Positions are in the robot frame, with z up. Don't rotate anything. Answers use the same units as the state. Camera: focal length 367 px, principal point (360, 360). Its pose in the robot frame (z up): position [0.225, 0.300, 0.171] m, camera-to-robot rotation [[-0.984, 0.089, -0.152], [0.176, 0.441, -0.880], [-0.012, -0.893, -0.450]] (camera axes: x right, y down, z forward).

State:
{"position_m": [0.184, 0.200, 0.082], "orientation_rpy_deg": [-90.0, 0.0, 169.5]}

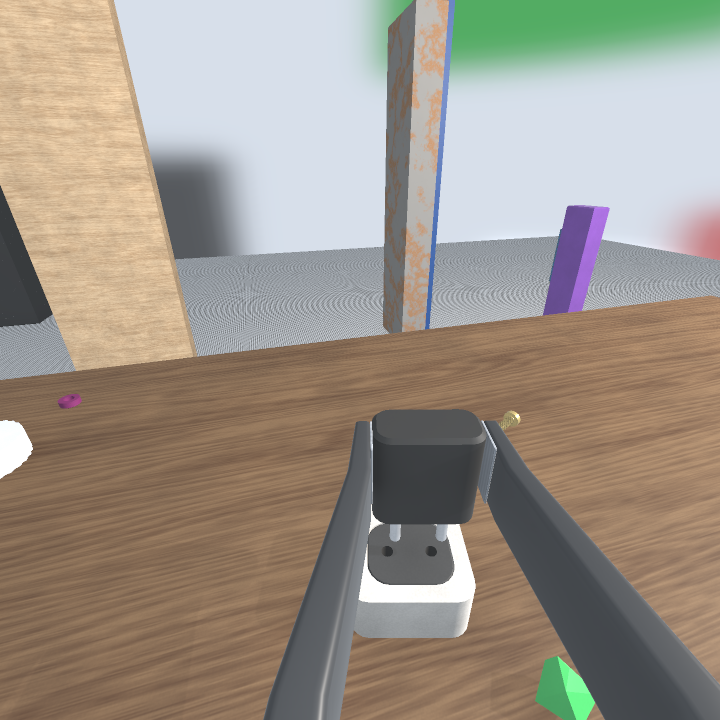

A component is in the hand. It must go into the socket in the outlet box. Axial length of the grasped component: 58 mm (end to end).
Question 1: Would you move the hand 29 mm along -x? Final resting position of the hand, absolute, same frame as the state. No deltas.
[0.155, 0.200, 0.082]
